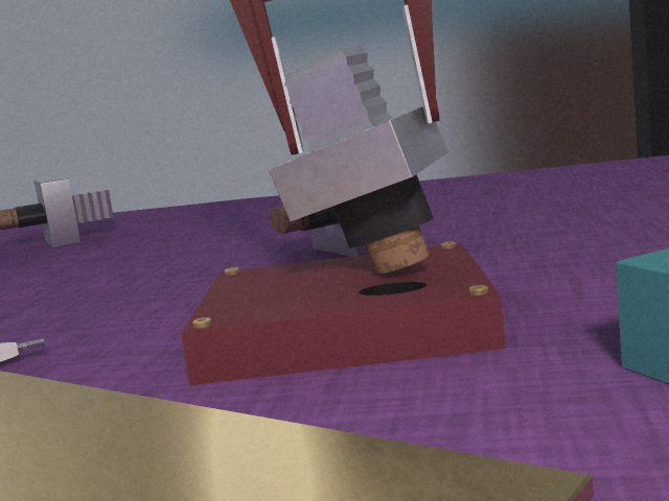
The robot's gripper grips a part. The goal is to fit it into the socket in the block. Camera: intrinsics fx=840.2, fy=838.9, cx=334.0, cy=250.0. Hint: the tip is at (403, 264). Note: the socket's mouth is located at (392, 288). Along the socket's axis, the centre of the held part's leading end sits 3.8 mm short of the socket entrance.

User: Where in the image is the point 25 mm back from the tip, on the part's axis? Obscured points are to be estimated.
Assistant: (375, 194)

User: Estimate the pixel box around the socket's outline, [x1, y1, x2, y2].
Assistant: [358, 281, 426, 295]

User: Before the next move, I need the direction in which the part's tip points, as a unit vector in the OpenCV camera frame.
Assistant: [0.38, 0.92, 0.13]

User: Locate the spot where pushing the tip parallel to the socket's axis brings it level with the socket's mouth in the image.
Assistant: (404, 275)

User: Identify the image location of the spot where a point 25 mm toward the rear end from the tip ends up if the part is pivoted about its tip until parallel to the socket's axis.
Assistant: (394, 189)

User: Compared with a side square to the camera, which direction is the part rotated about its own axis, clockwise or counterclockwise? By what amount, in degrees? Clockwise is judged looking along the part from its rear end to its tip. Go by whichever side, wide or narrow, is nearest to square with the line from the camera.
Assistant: 22° clockwise

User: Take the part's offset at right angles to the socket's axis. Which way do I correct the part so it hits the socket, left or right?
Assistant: left

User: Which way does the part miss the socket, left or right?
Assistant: right

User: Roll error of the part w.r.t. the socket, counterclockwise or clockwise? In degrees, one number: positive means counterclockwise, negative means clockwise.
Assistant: -22

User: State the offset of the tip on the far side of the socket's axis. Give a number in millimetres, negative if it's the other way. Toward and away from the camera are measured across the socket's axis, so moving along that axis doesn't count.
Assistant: 15.9

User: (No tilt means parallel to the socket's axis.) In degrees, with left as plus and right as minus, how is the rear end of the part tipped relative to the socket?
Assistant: +15°

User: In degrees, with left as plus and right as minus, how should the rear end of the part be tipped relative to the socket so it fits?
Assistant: -15°

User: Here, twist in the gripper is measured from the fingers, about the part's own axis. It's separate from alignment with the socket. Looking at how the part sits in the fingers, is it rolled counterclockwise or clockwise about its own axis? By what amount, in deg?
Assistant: 22° clockwise
